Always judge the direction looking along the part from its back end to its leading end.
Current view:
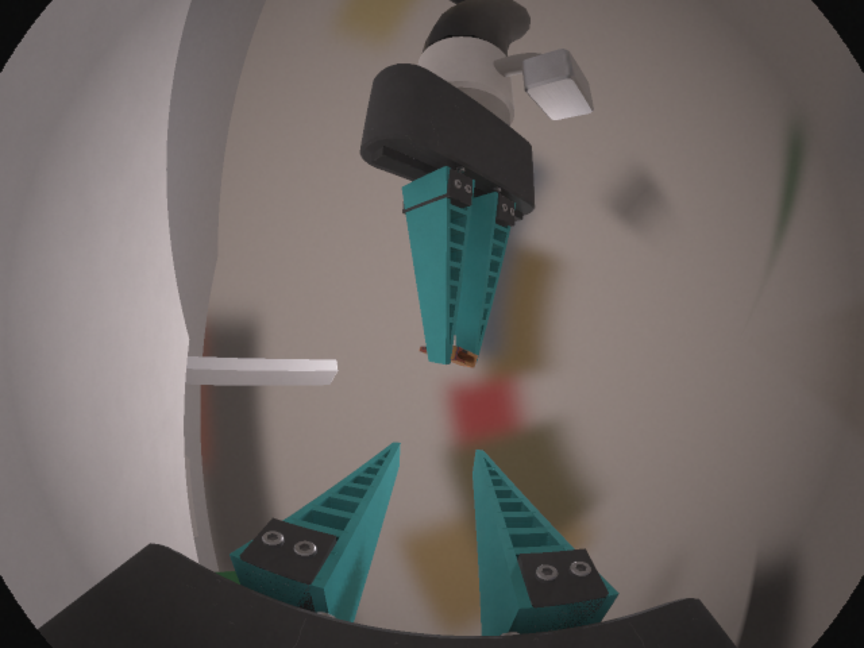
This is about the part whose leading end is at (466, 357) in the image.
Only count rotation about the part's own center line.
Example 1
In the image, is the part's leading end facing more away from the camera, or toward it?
Toward
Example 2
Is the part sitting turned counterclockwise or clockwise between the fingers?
Counterclockwise
